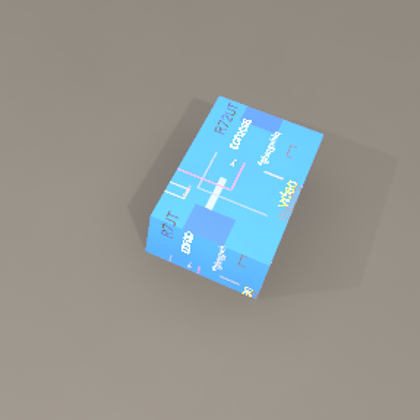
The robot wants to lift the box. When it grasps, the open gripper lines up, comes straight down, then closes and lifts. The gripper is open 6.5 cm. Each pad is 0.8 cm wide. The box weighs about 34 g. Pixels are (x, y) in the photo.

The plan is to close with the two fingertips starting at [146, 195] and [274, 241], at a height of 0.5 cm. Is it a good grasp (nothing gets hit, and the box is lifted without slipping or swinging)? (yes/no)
no
